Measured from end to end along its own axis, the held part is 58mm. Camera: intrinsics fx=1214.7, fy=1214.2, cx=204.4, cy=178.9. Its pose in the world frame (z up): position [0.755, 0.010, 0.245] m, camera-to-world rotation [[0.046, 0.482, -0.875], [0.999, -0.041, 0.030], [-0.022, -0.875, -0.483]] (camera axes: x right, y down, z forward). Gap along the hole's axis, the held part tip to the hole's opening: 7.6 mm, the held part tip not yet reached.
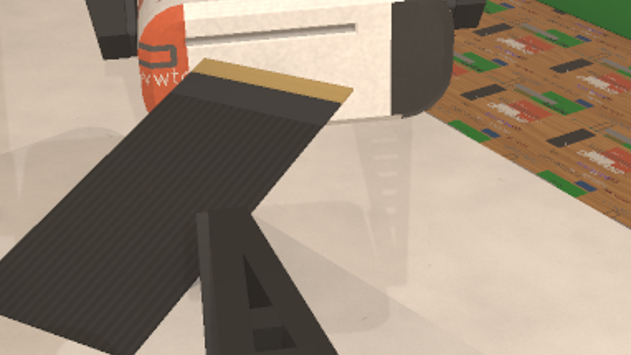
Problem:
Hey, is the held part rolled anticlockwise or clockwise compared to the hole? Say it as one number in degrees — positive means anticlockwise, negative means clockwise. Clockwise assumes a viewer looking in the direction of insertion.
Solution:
+2
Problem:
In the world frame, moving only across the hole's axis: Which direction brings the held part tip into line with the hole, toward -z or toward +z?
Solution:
+z
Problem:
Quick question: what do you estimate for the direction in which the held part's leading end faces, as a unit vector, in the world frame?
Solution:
[-0.81, 0.55, 0.18]
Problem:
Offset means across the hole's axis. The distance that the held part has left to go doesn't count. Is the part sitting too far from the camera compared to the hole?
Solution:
Yes
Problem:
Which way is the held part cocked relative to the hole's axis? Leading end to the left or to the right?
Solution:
Right
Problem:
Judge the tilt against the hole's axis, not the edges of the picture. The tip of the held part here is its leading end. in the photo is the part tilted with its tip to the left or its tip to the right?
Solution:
right
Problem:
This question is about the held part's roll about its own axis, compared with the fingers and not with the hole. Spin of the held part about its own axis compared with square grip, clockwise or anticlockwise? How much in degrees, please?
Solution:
Anticlockwise, 2°
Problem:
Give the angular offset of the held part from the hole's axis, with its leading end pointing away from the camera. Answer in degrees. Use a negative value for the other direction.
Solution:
-1
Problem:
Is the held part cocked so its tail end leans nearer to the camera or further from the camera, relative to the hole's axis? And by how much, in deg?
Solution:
Further, 1°
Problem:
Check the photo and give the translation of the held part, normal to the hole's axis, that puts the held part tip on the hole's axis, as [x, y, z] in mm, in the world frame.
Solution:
[0.1, -0.2, 2.6]
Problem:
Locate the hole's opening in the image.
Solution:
(270, 35)
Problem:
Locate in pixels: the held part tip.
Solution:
(276, 73)
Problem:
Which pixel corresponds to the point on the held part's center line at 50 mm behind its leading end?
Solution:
(81, 285)
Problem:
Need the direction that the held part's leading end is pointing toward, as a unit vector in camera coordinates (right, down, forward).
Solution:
[0.51, -0.57, 0.64]
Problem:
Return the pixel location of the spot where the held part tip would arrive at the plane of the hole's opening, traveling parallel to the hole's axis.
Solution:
(271, 51)
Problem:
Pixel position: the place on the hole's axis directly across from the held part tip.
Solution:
(275, 58)
